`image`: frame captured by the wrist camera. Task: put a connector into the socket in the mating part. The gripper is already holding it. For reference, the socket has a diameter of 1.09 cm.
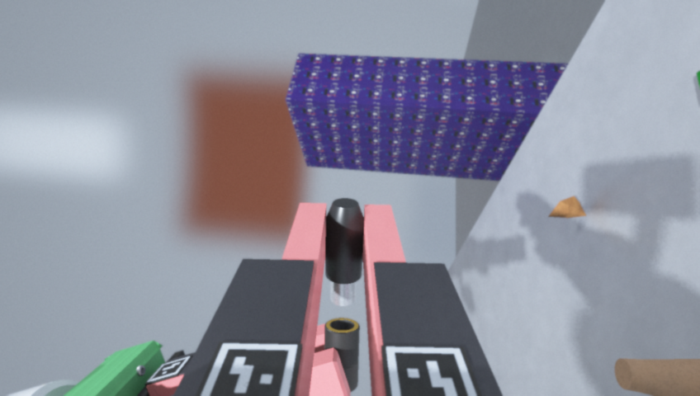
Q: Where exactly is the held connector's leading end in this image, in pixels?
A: (342, 301)

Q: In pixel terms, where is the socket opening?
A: (342, 324)

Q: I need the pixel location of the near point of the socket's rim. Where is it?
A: (342, 330)

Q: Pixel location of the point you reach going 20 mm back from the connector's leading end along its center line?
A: (343, 260)

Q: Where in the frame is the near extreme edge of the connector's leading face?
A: (342, 306)

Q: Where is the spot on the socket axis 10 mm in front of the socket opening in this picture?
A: (342, 302)

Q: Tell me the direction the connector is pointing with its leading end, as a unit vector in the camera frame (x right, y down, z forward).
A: [-0.03, 0.93, 0.37]

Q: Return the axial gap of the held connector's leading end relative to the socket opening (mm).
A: 11.5

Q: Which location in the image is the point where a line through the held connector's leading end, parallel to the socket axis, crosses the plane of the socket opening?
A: (342, 326)

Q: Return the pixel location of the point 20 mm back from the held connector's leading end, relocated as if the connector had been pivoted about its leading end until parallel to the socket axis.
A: (344, 255)

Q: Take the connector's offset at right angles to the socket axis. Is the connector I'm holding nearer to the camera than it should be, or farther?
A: It's nearer than it should be.

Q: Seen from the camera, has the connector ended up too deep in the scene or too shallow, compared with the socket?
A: Too shallow

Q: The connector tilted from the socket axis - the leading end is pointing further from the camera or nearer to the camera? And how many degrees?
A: 16° further

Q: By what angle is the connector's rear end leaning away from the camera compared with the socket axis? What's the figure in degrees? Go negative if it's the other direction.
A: -16
